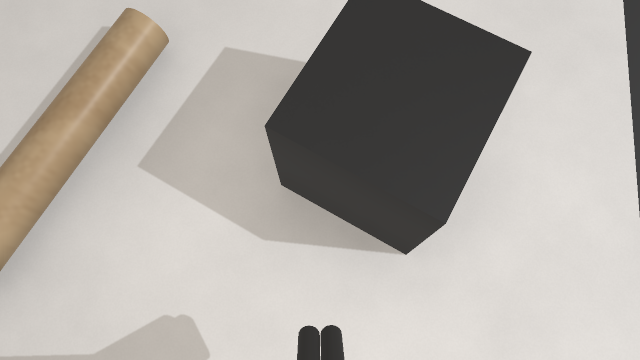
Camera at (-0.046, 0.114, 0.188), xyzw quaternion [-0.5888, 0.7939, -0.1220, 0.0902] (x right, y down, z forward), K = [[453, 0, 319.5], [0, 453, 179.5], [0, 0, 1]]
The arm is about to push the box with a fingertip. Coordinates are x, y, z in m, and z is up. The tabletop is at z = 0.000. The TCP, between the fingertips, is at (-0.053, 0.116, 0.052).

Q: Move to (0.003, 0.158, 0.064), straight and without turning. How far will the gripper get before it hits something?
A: All the way

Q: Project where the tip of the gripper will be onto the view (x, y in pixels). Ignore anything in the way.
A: (118, 198)

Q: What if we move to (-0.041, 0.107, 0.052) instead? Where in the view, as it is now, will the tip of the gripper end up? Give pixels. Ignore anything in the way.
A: (338, 297)

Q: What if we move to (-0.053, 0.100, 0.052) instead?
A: (372, 333)
